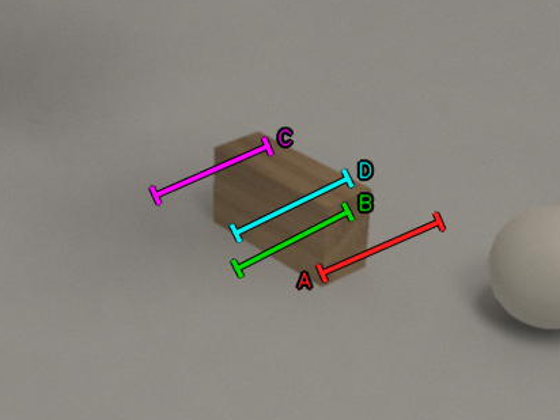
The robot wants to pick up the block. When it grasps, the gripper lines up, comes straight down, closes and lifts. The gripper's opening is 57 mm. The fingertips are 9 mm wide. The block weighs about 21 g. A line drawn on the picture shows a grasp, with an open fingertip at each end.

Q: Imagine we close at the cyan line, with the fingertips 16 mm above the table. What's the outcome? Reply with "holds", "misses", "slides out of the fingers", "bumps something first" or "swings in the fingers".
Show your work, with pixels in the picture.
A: Open fingertips: (235, 233) and (347, 178)
Way in: clear.
The fingers overlap it by 14 mm from their tips.
Width at the pads: 20 mm
Once gripped, the pads press on it head-on.
Weight: about 21 g
Center of mass: (288, 206), 2 mm horizontally from the middle of where it's gripped
The pads can hold that.
Answer: holds
